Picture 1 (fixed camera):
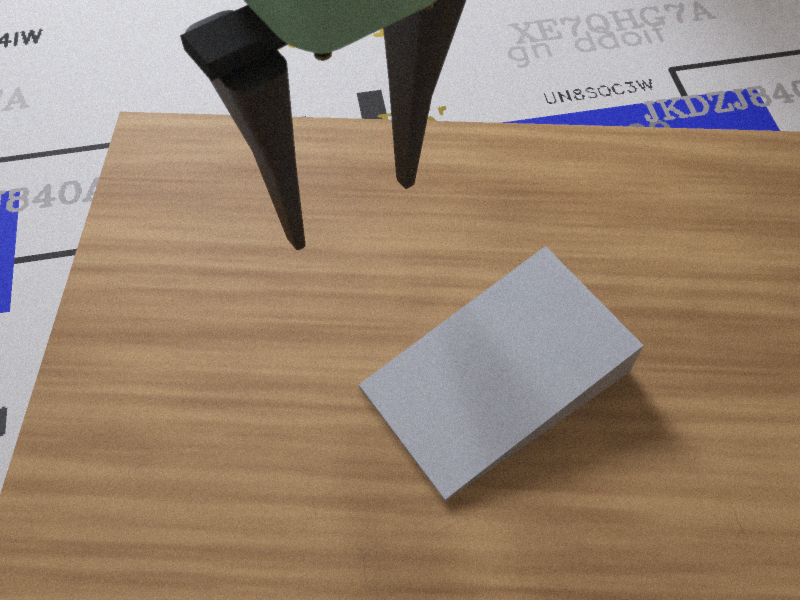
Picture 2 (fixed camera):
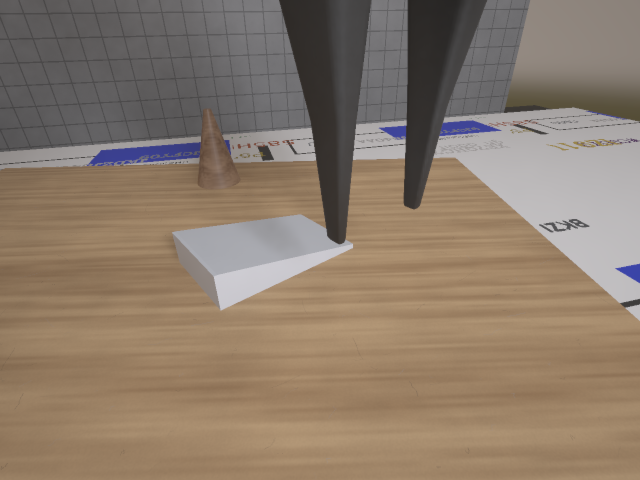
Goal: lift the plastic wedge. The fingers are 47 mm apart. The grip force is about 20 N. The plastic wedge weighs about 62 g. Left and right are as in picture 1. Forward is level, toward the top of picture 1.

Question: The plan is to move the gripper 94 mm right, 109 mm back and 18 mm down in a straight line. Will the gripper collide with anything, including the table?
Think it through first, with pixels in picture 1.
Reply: Path of the gripper's tip: (352, 212) to (622, 498)
Height above the table: 47 mm to 29 mm
Nothing is in the way.
Answer: No
